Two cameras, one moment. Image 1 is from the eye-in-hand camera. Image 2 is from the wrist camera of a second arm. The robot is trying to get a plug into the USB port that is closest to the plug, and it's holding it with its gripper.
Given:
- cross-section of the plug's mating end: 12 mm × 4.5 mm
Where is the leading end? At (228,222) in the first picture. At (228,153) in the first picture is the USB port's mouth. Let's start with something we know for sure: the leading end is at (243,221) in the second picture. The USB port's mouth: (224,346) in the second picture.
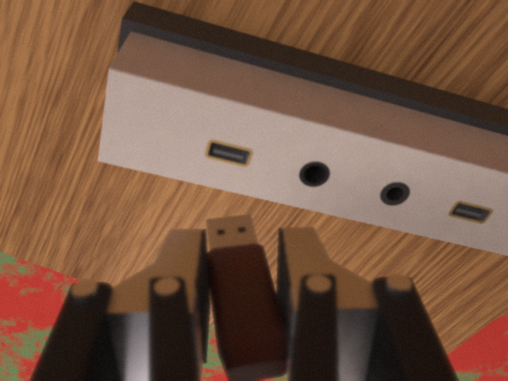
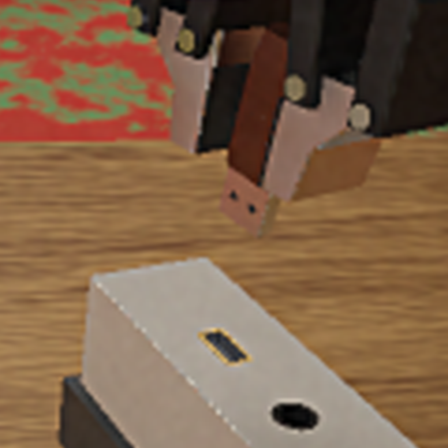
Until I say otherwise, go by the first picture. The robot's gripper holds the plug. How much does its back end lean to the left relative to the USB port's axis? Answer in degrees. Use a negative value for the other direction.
-10

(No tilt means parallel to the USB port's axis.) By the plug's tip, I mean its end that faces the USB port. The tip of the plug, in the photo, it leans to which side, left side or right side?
left

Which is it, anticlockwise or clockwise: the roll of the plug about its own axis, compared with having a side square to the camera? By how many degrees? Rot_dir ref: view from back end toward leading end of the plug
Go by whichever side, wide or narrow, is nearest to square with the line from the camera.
7° clockwise

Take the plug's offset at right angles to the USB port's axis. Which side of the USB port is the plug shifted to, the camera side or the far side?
The far side, 1.0 mm.

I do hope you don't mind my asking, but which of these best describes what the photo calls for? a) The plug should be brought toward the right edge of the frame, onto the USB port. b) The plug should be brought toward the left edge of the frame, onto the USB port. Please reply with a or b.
b

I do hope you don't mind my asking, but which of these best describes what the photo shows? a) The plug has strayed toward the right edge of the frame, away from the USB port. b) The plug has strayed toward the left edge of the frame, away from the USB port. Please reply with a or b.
a

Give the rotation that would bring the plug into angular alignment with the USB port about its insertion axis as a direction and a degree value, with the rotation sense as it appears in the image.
clockwise 16 deg

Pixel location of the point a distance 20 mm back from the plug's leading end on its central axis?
(239,280)

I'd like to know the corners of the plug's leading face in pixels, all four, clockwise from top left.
(205,218), (251,213), (251,226), (206,231)

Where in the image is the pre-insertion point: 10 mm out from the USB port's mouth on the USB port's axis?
(227,171)

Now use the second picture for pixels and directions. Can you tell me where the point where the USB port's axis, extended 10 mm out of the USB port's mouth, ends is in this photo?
(230,308)

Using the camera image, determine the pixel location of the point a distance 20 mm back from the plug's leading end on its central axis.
(266,141)

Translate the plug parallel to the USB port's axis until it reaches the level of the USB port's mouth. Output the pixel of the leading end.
(225,350)

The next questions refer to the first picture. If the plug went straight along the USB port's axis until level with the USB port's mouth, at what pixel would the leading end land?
(232,156)

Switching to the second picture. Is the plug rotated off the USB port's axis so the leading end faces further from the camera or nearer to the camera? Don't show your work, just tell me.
Further
